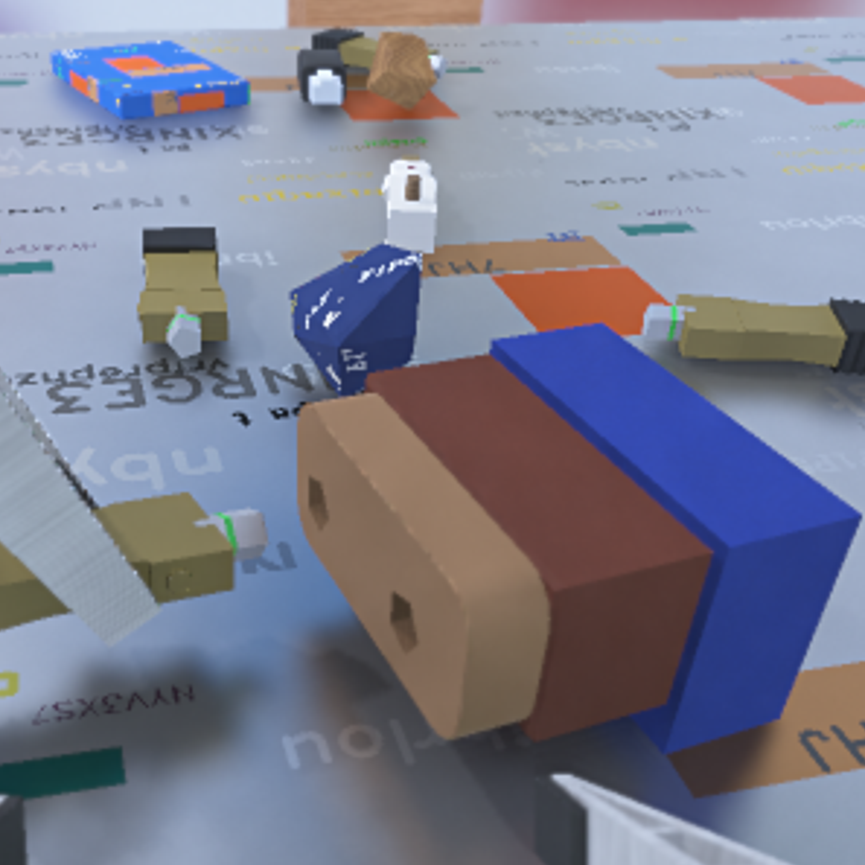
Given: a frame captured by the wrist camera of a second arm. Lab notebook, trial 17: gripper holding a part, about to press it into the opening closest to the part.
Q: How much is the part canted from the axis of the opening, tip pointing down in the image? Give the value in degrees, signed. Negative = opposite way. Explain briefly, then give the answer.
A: Tip at (259, 531)
30 mm back along its center line: (80, 561)
If it were straight, that would be at (79, 567)
The difference has a component of 6.0 px up in the image
At about 6.46 px/mm, that's 6.0 / 6.46 = 0.9 mm
Its tail end leans asin(0.9 / 30) = 2° that way, so its tip points down in the image
=> 2

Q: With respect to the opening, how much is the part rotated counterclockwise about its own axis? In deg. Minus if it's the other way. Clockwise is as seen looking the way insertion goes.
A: 5

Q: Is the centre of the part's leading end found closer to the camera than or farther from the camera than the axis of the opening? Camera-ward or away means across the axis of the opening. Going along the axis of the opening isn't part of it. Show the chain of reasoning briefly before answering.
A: Tip at (259, 531), opening at (317, 503)
Gap along the axis ≈ 10.1 mm
Pushed straight in, it lands at (315, 519)
Its miss has a component of 4.8 px farther from the camera
Scale that way ≈ 1.88 px/mm
Offset = 4.8 / 1.88 = 2.6 mm
=> Farther

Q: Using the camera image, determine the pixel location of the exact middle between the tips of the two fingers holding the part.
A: (111, 583)

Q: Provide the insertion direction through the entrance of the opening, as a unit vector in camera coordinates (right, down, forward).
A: [0.92, -0.23, 0.31]

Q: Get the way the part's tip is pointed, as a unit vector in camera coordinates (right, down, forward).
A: [0.89, -0.21, 0.40]

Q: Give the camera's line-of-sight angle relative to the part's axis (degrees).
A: 69

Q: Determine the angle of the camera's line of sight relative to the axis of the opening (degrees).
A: 72
